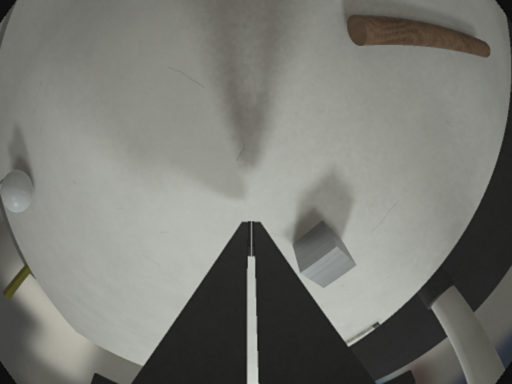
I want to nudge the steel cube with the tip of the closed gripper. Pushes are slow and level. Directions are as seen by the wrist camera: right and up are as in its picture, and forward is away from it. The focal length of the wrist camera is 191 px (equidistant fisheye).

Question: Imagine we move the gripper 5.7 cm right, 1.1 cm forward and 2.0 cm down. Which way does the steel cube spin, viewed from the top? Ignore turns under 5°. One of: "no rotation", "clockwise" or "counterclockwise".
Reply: clockwise

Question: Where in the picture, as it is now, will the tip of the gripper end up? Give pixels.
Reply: (331, 248)

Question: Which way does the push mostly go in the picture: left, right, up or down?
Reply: right
